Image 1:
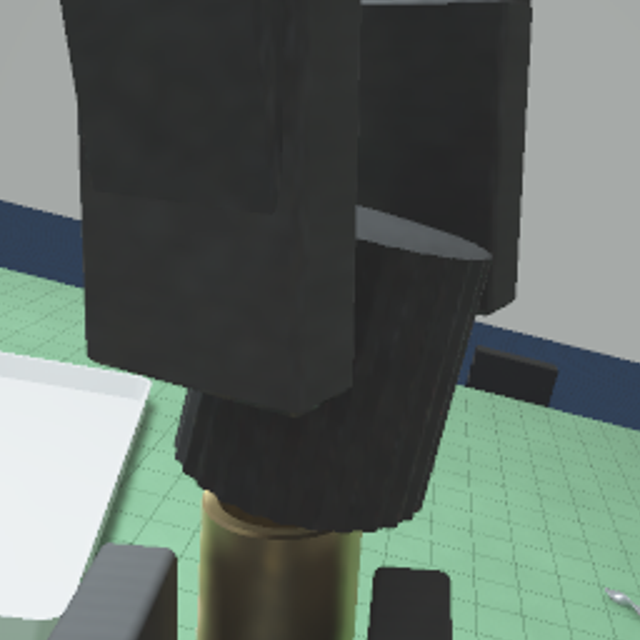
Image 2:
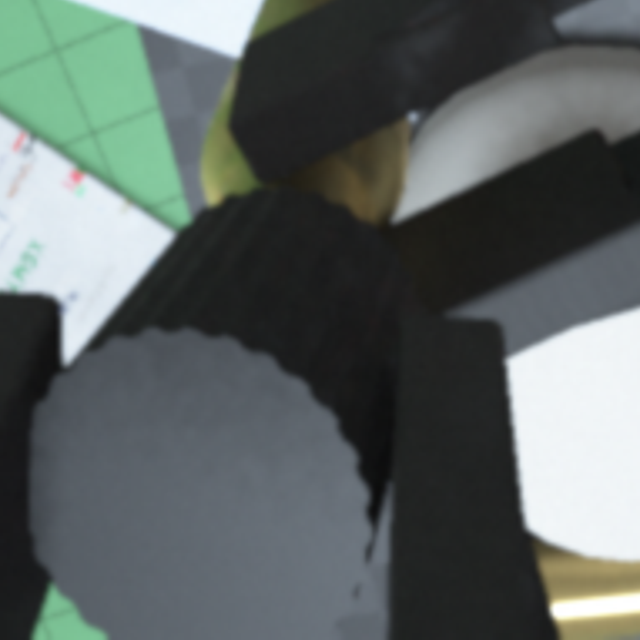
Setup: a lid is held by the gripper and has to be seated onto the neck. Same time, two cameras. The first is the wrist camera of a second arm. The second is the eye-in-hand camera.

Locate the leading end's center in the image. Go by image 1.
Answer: (301, 466)
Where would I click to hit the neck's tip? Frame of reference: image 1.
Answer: (284, 494)
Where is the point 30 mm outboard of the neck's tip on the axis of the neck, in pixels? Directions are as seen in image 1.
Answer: (305, 116)
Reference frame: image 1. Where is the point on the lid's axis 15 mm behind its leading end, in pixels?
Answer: (350, 277)
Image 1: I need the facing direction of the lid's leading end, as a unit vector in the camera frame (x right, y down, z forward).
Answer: [-0.26, 0.96, 0.12]
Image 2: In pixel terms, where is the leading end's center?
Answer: (286, 321)
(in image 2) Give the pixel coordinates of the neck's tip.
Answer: (268, 319)
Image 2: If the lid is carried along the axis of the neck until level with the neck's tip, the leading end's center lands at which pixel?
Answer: (293, 287)
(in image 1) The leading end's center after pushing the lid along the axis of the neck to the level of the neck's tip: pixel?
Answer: (298, 513)
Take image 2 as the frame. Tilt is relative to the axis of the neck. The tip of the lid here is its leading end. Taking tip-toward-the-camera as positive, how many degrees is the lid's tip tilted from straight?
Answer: -6 degrees
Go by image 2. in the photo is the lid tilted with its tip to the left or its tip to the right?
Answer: right
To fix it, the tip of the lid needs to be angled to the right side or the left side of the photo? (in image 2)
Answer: It needs to be angled to the left side.
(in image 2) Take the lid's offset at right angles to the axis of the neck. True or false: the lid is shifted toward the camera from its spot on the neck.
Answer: True
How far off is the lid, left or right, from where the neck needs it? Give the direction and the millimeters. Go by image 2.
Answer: 1.2 mm right
